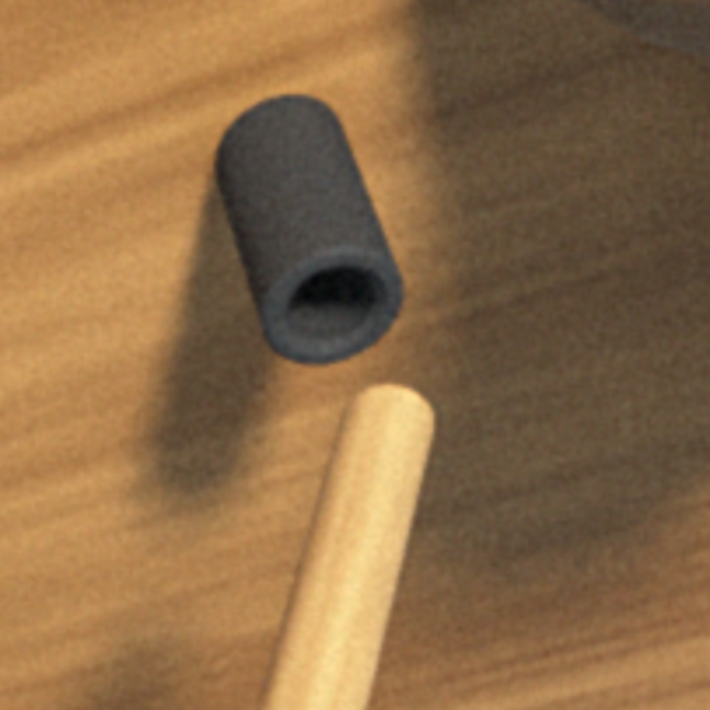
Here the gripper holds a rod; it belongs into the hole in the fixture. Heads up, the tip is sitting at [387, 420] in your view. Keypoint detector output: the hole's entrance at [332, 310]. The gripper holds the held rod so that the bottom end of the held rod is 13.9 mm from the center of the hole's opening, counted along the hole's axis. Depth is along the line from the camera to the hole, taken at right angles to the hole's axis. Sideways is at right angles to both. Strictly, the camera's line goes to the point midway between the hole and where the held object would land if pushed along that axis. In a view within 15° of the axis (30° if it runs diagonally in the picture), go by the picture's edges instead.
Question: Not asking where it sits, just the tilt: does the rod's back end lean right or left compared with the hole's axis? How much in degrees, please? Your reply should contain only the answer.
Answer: left, 19 degrees

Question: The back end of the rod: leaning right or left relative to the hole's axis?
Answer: left

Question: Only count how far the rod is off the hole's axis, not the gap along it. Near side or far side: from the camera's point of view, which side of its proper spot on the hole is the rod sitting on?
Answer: Far side

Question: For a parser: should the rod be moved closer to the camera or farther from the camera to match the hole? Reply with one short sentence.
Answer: It should be moved closer to the camera.

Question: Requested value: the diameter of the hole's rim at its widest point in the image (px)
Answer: 94 px

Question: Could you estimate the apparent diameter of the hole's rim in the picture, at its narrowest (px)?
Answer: 69 px

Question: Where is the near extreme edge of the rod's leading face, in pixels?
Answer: [377, 383]

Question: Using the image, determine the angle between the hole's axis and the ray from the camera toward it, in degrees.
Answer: 38 degrees

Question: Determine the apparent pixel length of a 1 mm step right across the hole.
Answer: 13.7

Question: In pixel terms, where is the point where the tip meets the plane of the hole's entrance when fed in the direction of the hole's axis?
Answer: [348, 310]
